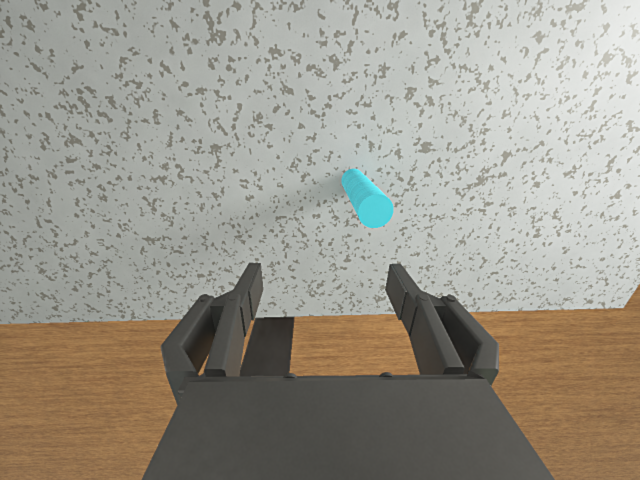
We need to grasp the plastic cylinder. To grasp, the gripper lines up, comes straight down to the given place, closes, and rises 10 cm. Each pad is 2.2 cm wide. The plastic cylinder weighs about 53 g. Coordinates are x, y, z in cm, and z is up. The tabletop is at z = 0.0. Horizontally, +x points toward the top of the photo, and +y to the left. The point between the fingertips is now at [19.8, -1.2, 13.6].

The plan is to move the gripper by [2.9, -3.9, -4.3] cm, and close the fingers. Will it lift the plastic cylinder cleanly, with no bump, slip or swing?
Yes.

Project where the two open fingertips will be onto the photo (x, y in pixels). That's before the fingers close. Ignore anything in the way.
[316, 216] and [423, 217]

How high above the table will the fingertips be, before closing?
9.3 cm

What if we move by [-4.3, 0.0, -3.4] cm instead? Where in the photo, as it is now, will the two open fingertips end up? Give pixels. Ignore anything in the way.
[274, 295] and [371, 295]

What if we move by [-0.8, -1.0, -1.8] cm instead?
[280, 272] and [392, 273]

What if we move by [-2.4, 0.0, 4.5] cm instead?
[251, 356] and [403, 355]

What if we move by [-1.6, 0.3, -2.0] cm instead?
[265, 279] and [374, 279]

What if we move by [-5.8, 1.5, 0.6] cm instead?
[249, 343] and [361, 343]

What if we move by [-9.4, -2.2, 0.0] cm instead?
[298, 367] and [398, 366]

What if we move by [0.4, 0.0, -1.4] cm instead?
[265, 261] and [382, 261]

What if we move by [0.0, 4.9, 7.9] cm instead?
[100, 391] and [322, 389]
